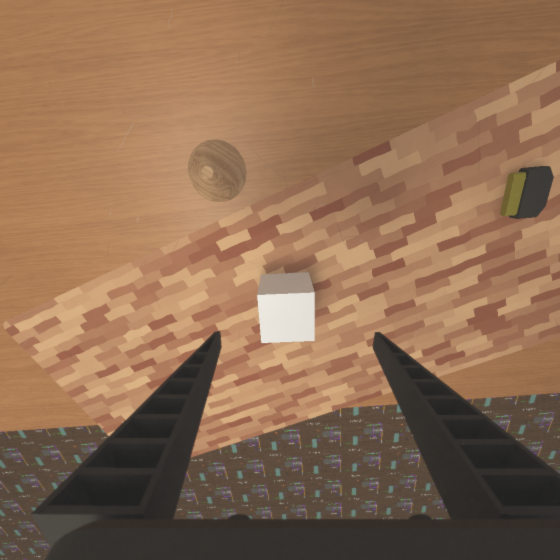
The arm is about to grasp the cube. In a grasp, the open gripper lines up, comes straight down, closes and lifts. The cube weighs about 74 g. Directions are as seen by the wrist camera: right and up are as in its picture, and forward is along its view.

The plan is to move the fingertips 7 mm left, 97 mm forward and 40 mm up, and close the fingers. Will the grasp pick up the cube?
No

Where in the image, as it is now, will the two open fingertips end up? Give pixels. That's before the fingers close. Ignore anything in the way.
(237, 267) and (326, 268)

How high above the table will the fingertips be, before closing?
9 mm

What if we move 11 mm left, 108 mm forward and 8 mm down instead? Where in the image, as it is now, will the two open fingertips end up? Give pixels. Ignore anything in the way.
(234, 322) and (319, 322)

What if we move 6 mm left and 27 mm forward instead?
(221, 329) and (348, 330)

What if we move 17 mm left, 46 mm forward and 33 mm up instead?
(210, 274) and (324, 275)

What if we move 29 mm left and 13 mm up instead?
(163, 313) and (316, 314)
